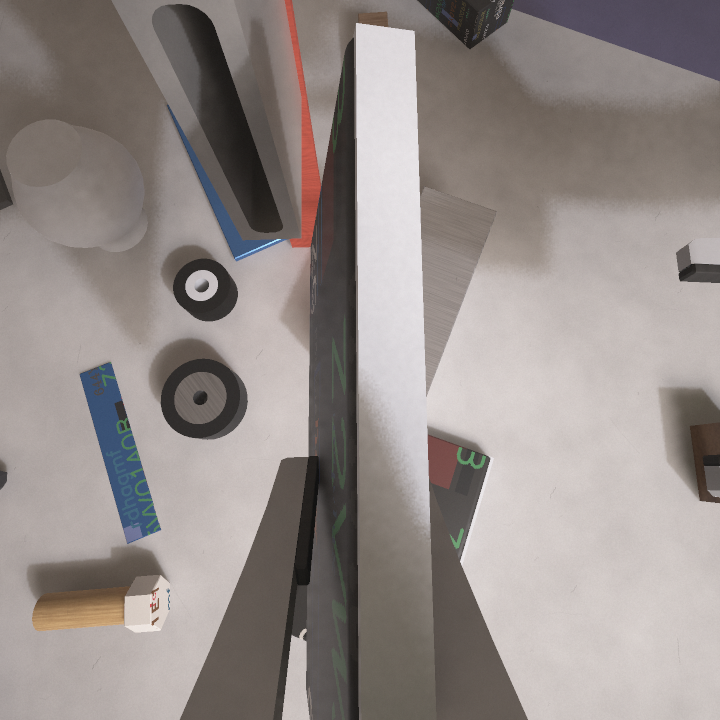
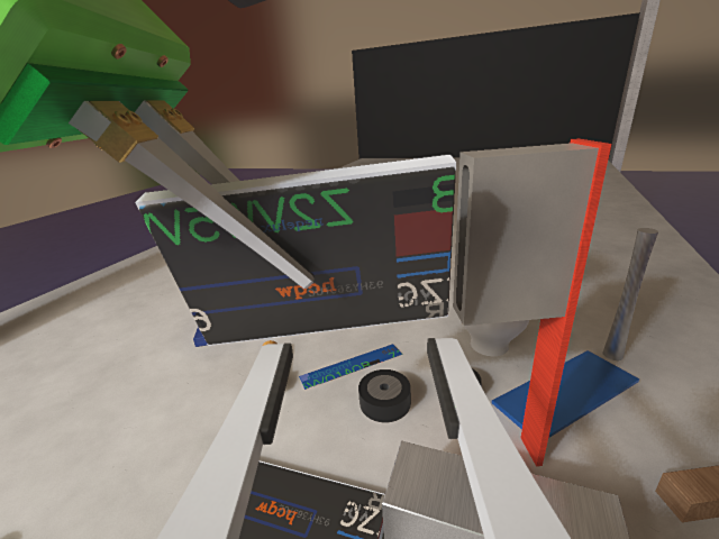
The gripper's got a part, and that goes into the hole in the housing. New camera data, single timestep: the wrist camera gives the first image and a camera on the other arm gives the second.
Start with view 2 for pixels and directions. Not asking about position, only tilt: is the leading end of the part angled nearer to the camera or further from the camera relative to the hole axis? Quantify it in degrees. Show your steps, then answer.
If it were straight, the part would be seen about 75° from end-on
It's seen about 76° from end-on
Its back end leans 76 - 75 = 1° further from the camera, so its leading end points nearer to the camera
=> 1° nearer
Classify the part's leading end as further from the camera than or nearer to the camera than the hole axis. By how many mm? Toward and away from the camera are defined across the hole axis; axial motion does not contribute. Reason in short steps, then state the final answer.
View 2: leading end at (448,246), hole at (461,243)
View 1: leading end at (344,181), hole at (237,156)
Let g be the gap along the axis, d the offset away from view 2's camera, and s the offset downward in view 2
s ≈ 1.0 mm
In view 2 it looks 6.0 mm out along the axis: 0.95 g + 0.3 d = 6.0
In view 1 it looks 25.2 mm across the axis (right is positive): -0.78 d + 0.63 s = 25.2
Solving: g = 16.3 mm, d = -31.5 mm
=> 31.5 mm nearer
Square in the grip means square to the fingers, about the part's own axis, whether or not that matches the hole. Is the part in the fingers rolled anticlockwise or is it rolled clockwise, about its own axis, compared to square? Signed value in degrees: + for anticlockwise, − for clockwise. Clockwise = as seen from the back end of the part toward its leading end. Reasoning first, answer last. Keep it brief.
Across its leading end, its midline runs from (445,311) to (453,160)
Square in the fingers, that would run from (449,320) to (448,155)
So it's rolled about 11° clockwise
=> -11
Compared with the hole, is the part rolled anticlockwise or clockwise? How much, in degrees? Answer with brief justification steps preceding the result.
Across its leading end, its midline runs from (445,311) to (453,160)
Matched to the hole, that would run from (449,320) to (448,155)
So it's rolled about 11° clockwise
=> 11° clockwise
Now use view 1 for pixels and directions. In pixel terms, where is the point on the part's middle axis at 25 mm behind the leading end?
(345,280)
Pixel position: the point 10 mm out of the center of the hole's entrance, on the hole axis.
(236,189)
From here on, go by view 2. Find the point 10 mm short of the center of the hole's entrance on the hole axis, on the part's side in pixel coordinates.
(444,245)
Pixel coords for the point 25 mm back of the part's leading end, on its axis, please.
(396,252)
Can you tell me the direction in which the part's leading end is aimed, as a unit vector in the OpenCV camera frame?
[0.99, -0.12, -0.01]
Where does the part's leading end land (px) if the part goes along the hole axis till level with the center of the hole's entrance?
(482,243)
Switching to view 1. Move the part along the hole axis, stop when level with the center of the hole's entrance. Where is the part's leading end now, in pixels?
(343,122)
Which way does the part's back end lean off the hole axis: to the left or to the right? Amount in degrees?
1° left
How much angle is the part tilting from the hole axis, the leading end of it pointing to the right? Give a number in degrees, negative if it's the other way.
1
